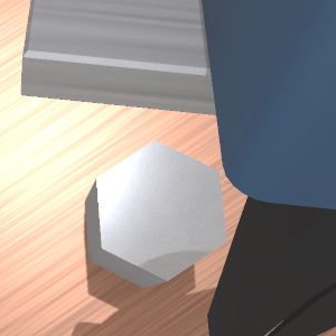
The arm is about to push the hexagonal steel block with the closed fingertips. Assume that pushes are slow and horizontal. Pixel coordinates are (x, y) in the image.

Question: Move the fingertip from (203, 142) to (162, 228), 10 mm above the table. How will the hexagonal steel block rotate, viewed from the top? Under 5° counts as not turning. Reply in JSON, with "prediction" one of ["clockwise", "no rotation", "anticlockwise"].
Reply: {"prediction": "clockwise"}
